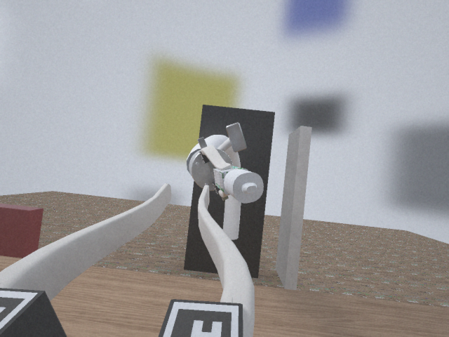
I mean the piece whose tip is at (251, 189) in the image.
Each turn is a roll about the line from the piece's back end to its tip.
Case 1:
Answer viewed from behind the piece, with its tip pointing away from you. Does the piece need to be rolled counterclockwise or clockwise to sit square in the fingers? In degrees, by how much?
clockwise, 15°

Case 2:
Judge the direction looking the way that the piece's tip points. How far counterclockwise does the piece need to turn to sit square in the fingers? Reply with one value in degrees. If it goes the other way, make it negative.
-15
